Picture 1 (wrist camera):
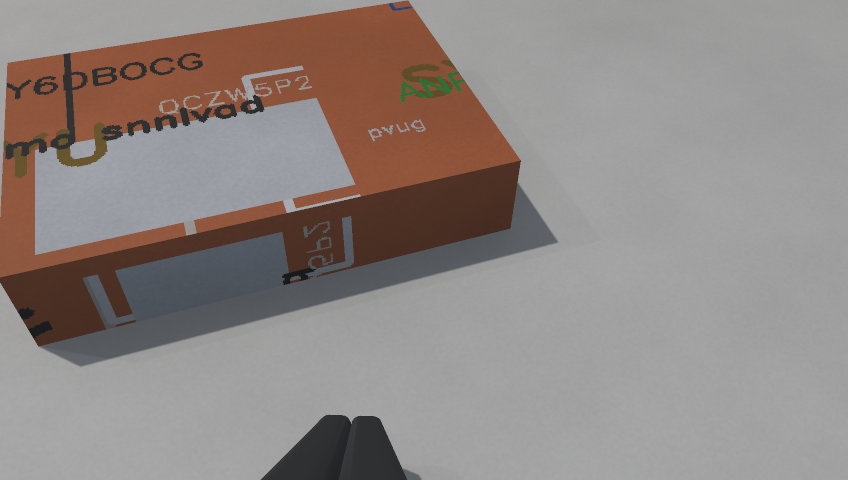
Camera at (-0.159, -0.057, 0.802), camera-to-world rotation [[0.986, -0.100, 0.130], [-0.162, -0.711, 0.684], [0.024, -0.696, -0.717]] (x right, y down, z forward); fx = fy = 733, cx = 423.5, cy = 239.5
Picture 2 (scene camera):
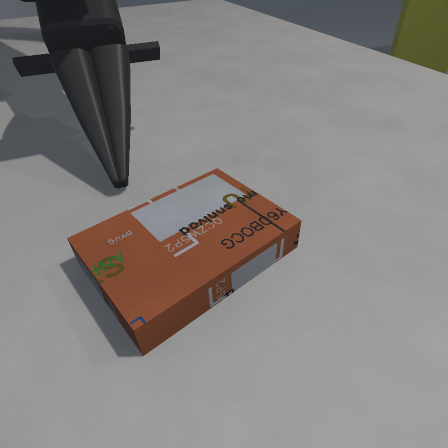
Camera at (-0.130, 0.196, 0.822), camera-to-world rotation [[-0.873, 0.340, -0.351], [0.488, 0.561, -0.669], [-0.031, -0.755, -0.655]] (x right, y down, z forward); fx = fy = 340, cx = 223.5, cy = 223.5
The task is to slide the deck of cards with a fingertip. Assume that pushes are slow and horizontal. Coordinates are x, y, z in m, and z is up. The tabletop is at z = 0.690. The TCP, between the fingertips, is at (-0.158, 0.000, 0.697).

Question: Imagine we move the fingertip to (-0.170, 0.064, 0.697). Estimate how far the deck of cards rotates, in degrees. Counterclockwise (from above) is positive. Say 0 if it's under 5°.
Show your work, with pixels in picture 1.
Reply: The push goes from (351, 448) to (267, 185).
In picture 1, it goes mostly up.
The center of mass is at (254, 144). Projected to the push's height, it's at (256, 153).
The push's line passes through the center of mass.
Pushing up, through the center of mass, slides it with almost no turn.
Answer: 0

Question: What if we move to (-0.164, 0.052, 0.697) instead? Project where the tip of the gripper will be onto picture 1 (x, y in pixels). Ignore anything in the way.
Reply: (299, 220)

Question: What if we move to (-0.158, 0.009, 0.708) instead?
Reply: (342, 361)

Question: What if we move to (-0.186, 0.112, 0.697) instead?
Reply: (200, 66)

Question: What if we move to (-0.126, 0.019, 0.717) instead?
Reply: (532, 251)
